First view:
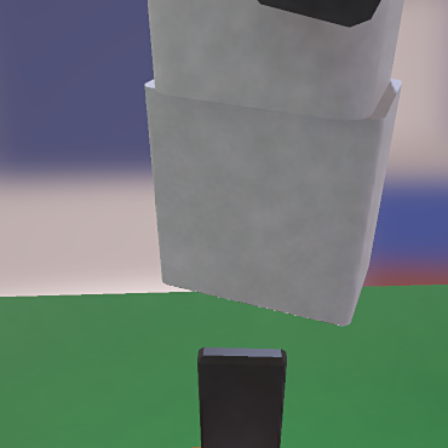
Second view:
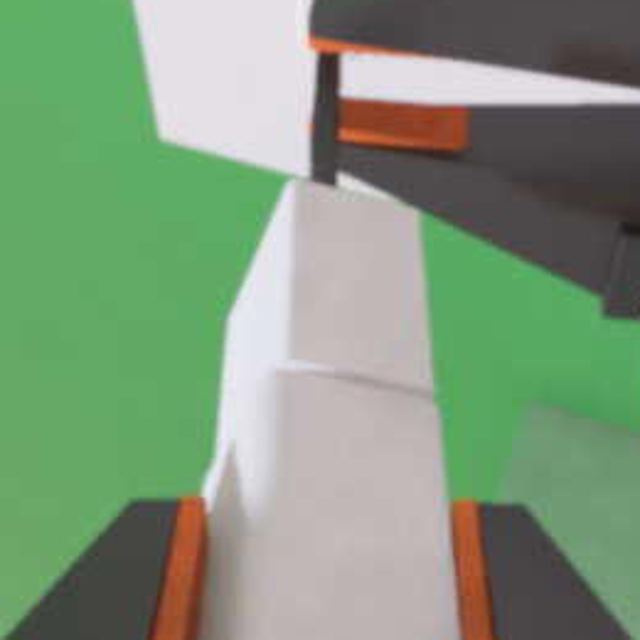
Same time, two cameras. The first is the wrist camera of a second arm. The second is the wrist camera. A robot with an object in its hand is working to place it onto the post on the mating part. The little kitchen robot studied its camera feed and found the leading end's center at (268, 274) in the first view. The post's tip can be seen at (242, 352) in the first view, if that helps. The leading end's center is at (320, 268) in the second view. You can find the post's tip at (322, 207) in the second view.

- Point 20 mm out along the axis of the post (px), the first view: (244, 228)
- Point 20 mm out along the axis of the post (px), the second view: (315, 332)
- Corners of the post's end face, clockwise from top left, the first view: (203, 346), (281, 348), (282, 357), (202, 355)
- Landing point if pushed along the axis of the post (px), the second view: (324, 187)
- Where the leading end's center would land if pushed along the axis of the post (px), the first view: (264, 353)

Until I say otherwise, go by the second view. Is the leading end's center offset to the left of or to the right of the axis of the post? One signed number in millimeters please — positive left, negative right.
-0.1
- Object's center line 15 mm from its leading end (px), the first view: (274, 164)

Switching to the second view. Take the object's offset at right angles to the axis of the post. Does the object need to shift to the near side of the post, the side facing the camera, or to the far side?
far

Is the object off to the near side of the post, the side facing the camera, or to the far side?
near

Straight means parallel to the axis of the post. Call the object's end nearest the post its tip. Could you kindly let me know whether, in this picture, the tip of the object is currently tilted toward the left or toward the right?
The tip is tilted toward the left.

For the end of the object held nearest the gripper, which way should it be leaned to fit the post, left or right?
left

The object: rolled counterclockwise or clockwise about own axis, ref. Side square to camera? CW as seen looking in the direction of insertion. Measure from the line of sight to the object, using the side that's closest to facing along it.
Clockwise

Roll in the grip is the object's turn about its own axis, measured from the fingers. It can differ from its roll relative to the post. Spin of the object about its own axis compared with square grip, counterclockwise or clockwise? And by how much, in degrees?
18.7 deg clockwise
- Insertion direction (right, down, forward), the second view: [-0.01, -0.66, 0.75]

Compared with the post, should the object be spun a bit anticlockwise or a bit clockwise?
anticlockwise
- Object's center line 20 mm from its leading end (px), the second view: (318, 418)
